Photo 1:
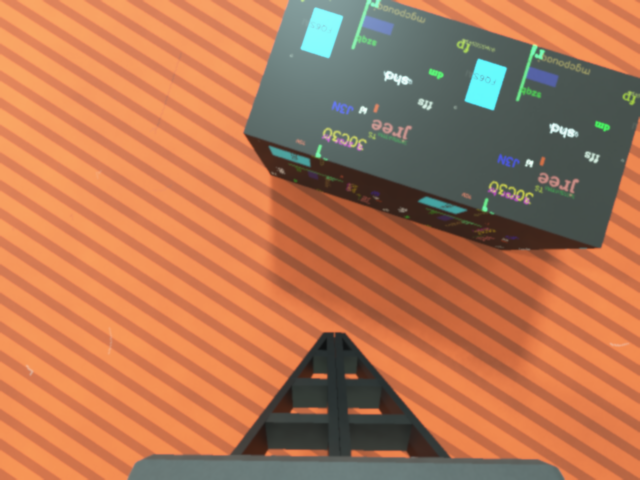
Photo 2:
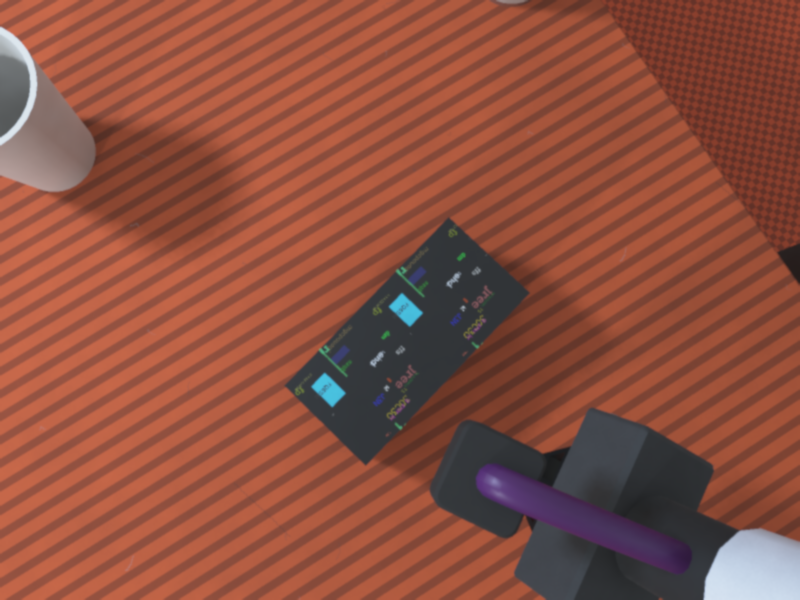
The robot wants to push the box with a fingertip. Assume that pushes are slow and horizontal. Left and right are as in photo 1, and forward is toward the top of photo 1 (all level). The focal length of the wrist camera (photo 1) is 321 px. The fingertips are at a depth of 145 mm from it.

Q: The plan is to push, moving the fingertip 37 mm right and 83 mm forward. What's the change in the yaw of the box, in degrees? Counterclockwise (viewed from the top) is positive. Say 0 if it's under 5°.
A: 0

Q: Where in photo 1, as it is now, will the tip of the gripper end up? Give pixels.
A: (414, 156)

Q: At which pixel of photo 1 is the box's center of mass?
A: (420, 138)

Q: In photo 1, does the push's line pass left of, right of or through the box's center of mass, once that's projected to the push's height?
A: Through it

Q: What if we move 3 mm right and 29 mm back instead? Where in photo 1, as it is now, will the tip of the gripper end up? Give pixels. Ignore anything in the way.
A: (340, 405)

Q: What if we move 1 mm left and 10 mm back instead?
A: (332, 361)

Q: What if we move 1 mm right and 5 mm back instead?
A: (335, 349)

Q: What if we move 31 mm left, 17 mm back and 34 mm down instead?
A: (275, 354)

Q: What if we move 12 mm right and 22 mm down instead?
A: (354, 328)
